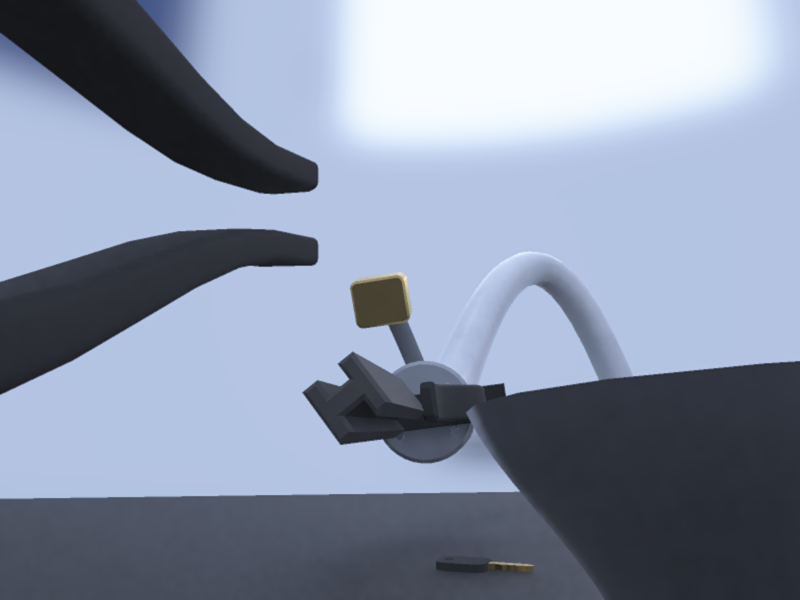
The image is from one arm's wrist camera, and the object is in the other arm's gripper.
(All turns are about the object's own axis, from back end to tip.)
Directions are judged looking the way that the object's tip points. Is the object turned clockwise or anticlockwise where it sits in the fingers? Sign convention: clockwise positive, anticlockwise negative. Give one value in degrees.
+31
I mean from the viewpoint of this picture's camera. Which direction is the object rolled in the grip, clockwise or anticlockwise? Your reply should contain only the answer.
Anticlockwise
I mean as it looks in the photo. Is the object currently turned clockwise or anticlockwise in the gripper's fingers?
Anticlockwise
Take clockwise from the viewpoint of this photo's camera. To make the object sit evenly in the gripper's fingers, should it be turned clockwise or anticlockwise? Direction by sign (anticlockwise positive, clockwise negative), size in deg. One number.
-31
